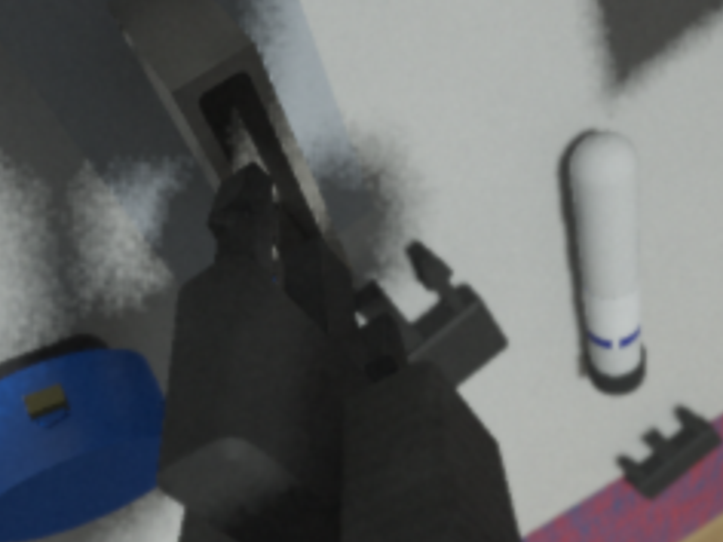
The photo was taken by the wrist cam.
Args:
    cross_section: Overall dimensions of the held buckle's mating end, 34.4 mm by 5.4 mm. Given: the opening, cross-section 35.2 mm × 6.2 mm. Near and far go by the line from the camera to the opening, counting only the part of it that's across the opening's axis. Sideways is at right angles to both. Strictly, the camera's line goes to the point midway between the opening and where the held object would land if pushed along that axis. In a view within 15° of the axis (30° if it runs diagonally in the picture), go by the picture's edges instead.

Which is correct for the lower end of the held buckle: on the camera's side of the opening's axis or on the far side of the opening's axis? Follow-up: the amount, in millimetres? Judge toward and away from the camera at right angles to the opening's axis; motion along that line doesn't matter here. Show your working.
Leading end at (316, 262), opening at (281, 205)
Gap along the axis ≈ 4.7 mm
Pushed straight in, it lands at (301, 241)
Its miss has a component of 40.3 px away from the camera
Scale that way ≈ 6.16 px/mm
Offset = 40.3 / 6.16 = 6.5 mm
=> far side, 6.5 mm

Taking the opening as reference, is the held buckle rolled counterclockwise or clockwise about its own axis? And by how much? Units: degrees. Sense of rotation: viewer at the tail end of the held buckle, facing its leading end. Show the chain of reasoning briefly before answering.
Across its leading end, its midline runs from (299, 272) to (334, 250)
Matched to the opening, that would run from (296, 269) to (337, 255)
So it's rolled about 15° counterclockwise
=> counterclockwise, 15 degrees

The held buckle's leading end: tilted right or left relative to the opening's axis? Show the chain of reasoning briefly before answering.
Leading end at (316, 262)
30 mm back along its center line: (334, 445)
If it were straight, that would be at (445, 430)
The difference has a component of 94.3 px left
At about 10.12 px/mm, that's 94.3 / 10.12 = 9.3 mm
Its tail end leans asin(9.3 / 30) = 18° that way, so its leading end points right
=> right

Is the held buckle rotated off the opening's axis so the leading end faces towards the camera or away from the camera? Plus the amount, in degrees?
away, 14 degrees
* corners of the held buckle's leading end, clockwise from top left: (217, 185), (254, 158), (400, 326), (367, 344)
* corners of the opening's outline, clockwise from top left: (194, 98), (245, 67), (344, 283), (307, 307)
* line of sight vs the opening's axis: 40 degrees
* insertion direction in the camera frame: [-0.45, -0.67, 0.59]
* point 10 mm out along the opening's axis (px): (316, 251)
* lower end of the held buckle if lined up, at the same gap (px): (297, 226)
